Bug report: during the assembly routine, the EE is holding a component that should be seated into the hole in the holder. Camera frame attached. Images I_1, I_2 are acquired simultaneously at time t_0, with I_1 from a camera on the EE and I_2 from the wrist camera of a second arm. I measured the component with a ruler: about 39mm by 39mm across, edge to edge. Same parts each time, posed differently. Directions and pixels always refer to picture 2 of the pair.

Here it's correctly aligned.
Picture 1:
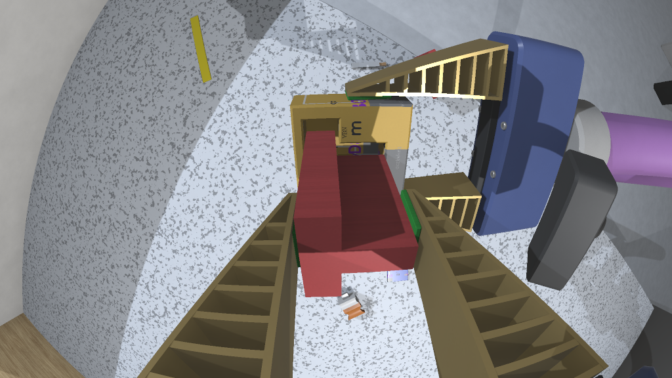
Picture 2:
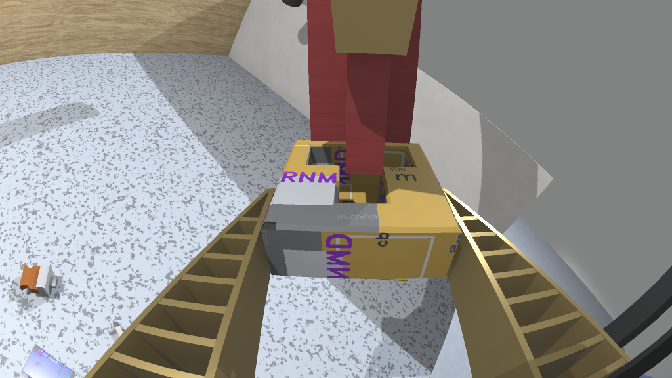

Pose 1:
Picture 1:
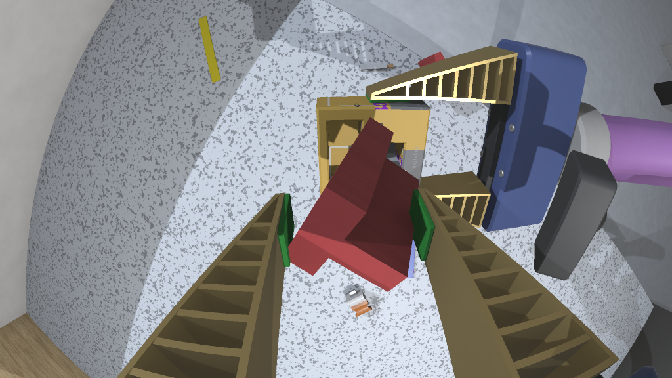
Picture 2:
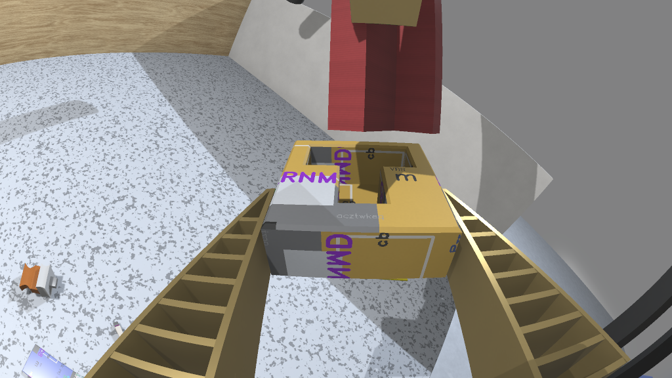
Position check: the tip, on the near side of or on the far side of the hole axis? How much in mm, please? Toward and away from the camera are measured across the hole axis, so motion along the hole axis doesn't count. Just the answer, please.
5.6 mm to the near side
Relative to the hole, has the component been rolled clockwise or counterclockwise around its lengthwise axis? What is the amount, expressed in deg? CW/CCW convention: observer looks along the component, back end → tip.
28.7° clockwise
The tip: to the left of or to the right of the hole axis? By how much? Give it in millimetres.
3.7 mm right
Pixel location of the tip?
(372, 129)

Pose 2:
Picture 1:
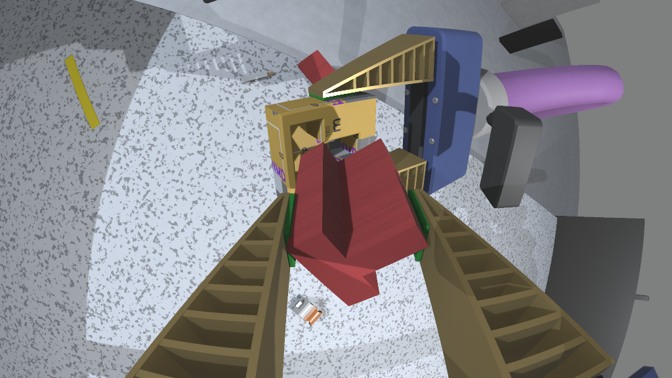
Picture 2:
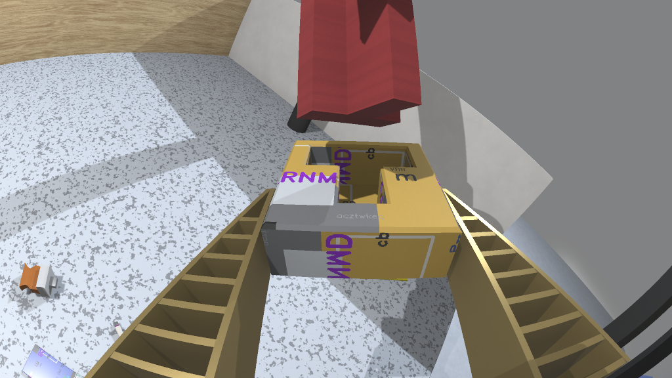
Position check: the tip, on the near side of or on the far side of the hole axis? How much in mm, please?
0.6 mm to the near side
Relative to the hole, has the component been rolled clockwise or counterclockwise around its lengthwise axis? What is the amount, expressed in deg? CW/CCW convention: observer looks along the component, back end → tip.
31.4° counterclockwise
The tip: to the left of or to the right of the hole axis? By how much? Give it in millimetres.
2.5 mm right
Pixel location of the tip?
(370, 113)

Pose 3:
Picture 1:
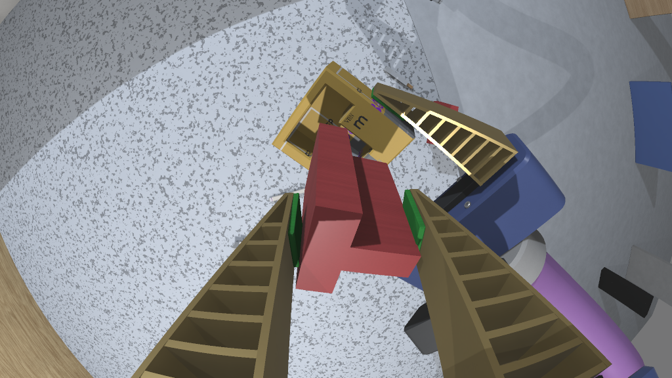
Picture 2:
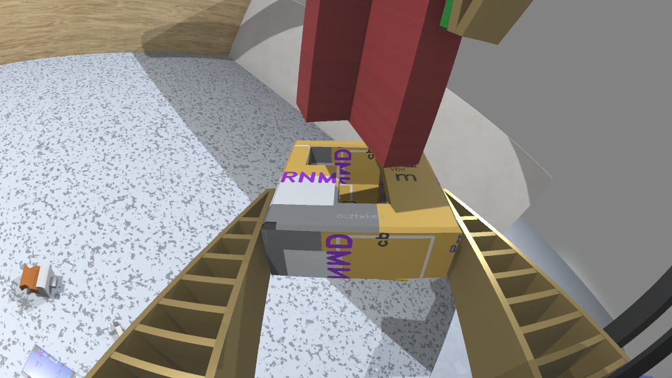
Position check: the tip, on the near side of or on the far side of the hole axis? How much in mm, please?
12.1 mm to the near side
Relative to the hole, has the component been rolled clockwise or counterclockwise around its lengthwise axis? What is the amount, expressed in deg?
22.7° counterclockwise
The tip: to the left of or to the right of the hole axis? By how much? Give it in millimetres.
2.9 mm right
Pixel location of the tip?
(370, 128)
